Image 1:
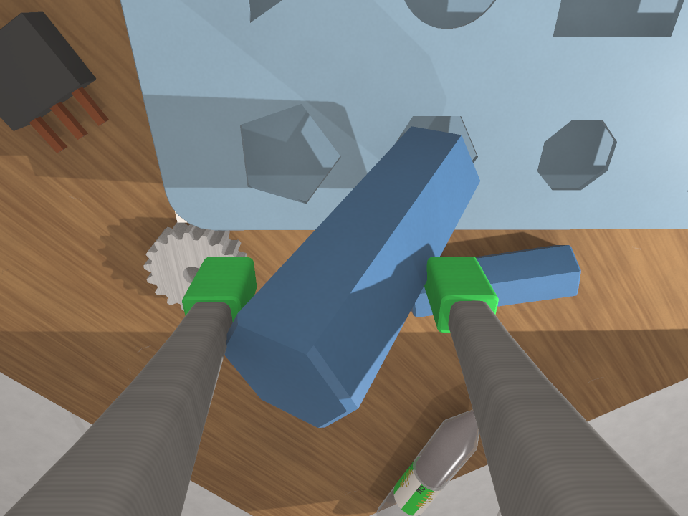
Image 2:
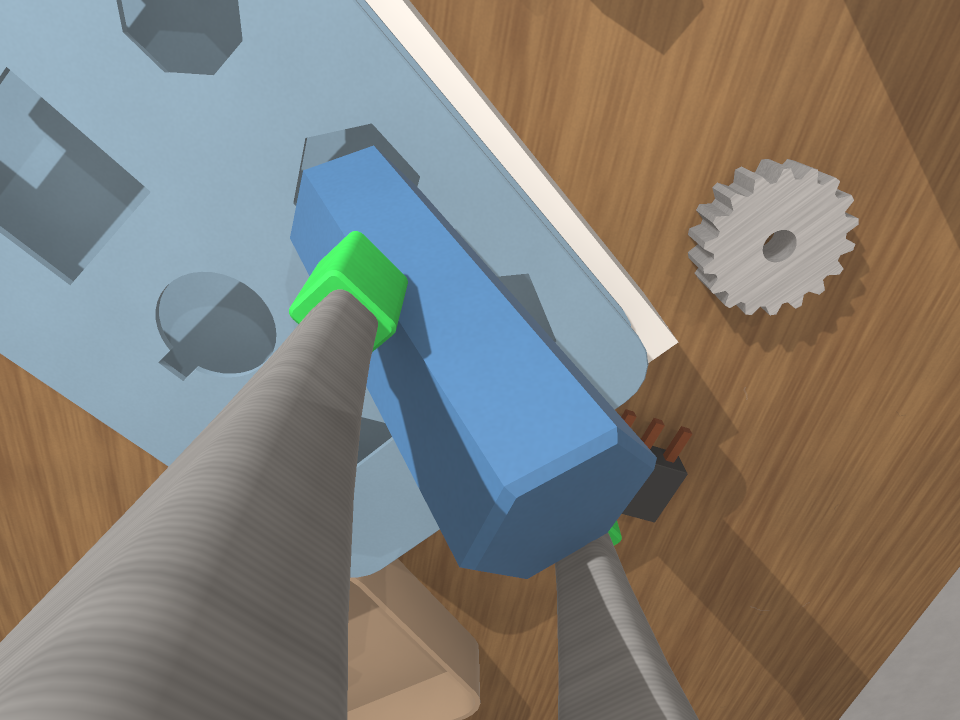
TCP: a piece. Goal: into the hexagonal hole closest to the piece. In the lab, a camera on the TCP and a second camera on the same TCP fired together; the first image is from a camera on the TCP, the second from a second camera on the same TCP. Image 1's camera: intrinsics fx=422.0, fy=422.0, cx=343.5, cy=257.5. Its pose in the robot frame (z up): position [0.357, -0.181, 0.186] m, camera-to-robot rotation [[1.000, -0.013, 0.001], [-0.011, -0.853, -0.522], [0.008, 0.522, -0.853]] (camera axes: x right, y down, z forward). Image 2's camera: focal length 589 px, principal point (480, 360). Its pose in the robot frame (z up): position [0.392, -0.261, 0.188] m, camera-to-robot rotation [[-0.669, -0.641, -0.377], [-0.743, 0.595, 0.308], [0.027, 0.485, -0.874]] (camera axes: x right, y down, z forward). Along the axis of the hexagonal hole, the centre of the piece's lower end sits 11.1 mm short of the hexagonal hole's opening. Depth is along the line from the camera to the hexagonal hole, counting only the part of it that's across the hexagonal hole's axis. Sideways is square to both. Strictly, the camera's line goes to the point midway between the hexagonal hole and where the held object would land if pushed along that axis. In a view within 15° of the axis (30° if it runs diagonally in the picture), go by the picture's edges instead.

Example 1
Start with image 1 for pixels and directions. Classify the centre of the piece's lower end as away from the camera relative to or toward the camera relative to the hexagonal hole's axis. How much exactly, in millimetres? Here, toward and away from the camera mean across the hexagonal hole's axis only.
1.1 mm toward

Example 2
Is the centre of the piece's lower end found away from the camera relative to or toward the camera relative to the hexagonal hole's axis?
toward

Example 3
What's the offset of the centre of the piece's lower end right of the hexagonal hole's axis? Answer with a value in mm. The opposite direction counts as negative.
-1.6

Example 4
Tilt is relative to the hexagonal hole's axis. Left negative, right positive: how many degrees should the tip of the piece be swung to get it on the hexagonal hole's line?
-29.0°

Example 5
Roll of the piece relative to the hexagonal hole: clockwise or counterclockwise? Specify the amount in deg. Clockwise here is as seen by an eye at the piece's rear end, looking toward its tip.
0.0°
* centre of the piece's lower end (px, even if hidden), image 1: (432, 168)
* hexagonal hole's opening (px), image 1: (432, 156)
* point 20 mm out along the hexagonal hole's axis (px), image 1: (445, 180)
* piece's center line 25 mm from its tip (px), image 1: (400, 213)
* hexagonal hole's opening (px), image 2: (356, 190)
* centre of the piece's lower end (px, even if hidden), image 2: (354, 210)
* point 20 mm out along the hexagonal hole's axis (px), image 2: (339, 214)
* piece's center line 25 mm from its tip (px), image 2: (400, 276)
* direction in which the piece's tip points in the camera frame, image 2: [-0.46, -0.63, 0.63]
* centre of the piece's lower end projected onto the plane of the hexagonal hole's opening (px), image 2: (362, 196)
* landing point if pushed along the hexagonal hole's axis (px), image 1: (426, 156)
